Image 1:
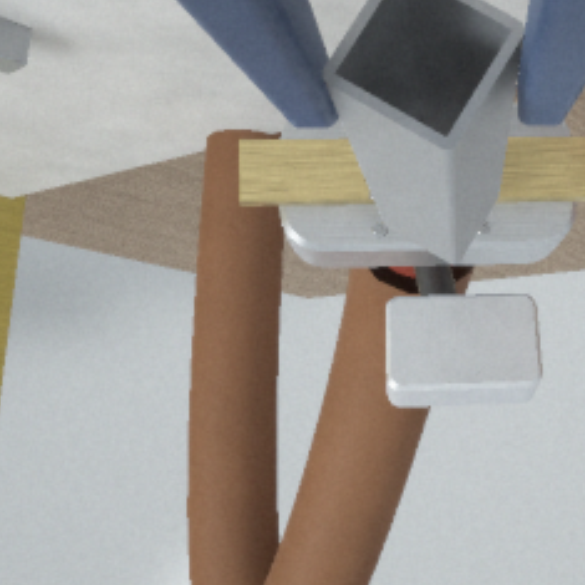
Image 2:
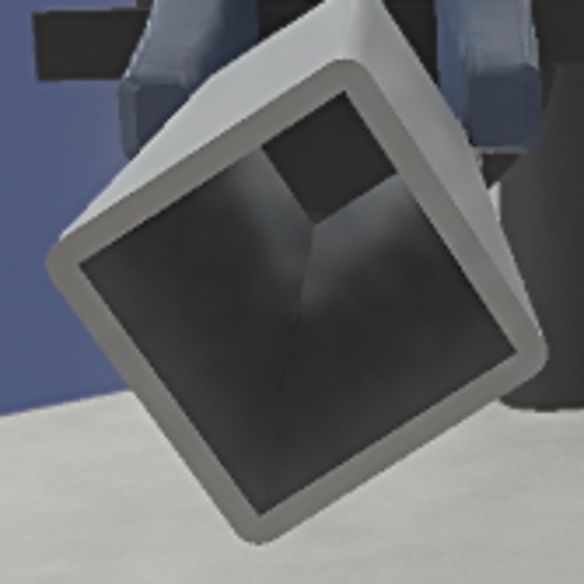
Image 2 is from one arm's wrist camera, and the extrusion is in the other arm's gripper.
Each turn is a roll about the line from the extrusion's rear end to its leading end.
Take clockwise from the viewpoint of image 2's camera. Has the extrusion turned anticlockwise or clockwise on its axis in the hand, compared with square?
Anticlockwise
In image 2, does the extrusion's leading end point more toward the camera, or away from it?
Toward
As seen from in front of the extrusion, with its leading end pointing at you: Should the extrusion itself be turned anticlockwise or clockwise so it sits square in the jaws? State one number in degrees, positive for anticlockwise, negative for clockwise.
-31
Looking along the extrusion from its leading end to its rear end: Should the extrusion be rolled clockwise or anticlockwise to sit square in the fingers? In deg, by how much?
31° clockwise
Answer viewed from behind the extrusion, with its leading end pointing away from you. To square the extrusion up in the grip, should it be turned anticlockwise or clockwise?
Anticlockwise
